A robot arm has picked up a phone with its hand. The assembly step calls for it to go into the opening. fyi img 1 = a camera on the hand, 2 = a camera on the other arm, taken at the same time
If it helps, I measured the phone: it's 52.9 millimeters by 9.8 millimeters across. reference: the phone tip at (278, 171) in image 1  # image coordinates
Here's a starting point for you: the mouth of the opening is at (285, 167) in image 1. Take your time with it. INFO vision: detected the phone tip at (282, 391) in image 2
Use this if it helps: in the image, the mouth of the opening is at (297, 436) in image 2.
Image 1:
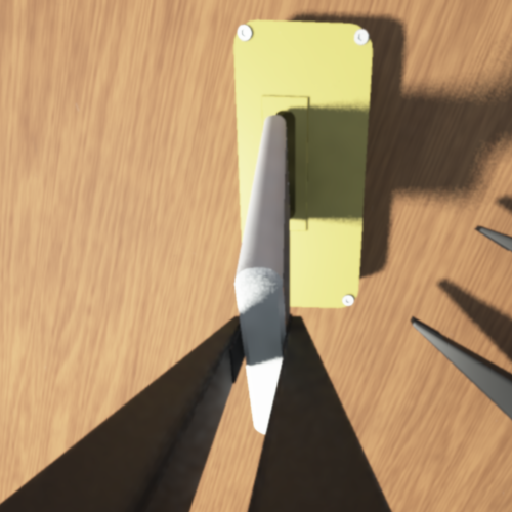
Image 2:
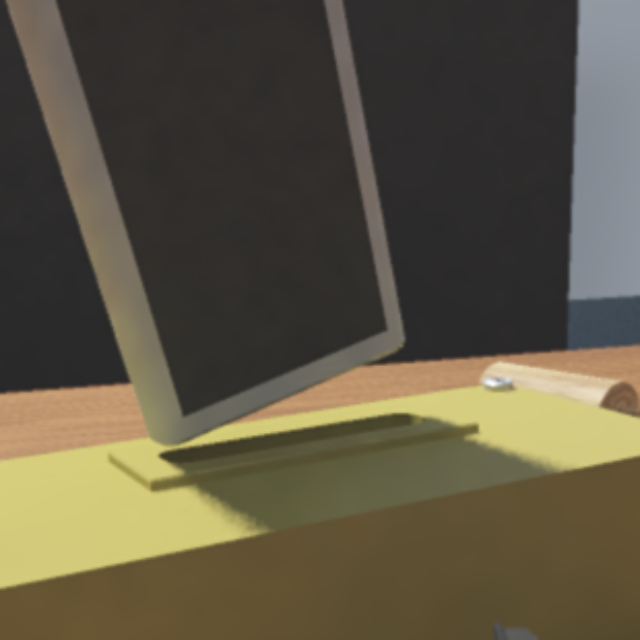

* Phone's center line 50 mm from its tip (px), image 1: (275, 213)
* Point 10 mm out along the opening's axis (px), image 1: (283, 169)
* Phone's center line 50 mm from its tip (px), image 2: (211, 108)
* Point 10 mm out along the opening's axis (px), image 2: (294, 382)
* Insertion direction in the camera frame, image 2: [0.03, 0.93, 0.36]
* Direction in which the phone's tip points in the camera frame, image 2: [0.20, 0.83, 0.52]
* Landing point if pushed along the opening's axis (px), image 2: (285, 434)
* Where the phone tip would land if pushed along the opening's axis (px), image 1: (279, 169)
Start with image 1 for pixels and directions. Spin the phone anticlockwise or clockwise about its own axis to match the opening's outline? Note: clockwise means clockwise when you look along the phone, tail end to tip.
Clockwise
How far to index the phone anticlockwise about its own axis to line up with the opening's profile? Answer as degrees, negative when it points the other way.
-2
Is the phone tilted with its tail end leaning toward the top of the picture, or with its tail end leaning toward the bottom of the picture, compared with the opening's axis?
Down
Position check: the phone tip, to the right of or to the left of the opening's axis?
Left
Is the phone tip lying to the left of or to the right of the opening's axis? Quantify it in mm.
Left, 2.8 mm
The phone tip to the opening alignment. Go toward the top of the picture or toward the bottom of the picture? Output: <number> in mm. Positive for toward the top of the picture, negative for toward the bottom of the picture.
+1.2
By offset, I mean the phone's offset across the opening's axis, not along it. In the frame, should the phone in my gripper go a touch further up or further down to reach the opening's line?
up
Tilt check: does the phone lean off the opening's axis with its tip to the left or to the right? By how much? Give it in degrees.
Left, 4°
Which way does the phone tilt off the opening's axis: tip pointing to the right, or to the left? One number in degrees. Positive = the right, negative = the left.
-4
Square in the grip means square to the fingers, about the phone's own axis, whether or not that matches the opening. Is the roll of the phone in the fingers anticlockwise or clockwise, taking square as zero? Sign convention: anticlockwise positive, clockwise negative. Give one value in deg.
-1
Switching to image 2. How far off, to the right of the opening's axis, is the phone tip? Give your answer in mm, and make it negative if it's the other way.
-2.3
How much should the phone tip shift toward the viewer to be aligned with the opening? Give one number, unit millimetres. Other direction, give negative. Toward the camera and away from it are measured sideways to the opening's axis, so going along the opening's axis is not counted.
+1.9
